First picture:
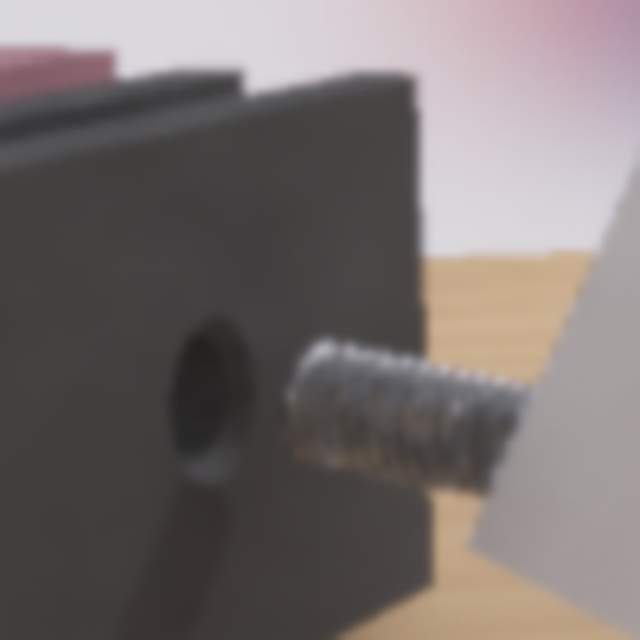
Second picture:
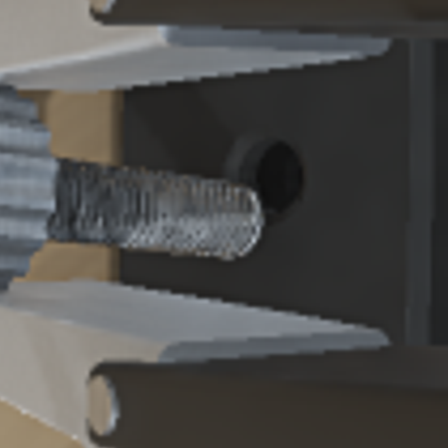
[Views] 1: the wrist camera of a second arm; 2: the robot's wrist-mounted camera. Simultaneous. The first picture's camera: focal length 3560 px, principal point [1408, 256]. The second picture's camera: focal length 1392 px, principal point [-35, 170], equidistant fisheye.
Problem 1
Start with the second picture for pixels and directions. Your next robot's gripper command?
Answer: Swing the held bolt's rear end 4° toward the bottom of the picture and 8° toward the viewer, pivoting on its tip. Shift the held bolt 0.006 m toward the top of the picture and 0.001 m toward the viewer. Then slide it straight in.
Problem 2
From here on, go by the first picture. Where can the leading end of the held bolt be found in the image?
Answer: [314, 401]
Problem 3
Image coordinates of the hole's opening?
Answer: [213, 399]
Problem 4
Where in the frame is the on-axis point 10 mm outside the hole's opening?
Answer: [332, 405]
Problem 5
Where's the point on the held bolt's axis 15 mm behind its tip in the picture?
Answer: [483, 437]
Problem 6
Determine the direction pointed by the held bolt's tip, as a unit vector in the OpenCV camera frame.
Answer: [-0.96, -0.18, 0.22]
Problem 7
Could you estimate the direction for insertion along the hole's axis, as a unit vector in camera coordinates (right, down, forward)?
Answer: [-0.99, -0.03, 0.17]
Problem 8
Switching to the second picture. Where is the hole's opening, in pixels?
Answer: [264, 176]
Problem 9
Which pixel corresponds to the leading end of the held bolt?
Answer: [235, 220]
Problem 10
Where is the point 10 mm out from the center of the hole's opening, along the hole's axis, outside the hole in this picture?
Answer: [223, 174]
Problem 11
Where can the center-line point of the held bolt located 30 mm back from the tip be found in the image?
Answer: [66, 200]
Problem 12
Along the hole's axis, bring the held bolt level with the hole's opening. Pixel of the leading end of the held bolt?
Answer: [257, 220]
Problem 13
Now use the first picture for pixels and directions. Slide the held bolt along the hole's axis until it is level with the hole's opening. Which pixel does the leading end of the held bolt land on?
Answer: [250, 398]
